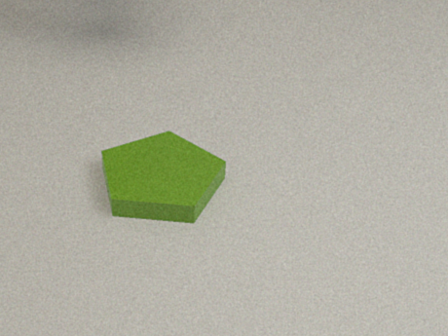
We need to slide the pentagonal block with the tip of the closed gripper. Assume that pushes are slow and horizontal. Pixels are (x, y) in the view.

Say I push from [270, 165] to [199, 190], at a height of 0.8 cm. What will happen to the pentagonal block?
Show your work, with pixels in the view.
In the view, it goes mostly left.
The center of mass is at [160, 176].
The push's line passes below the center of mass.
Pushing left, below the center of mass, turns it clockwise.
Answer: It slides, and turns clockwise by about 15° (seen from above).
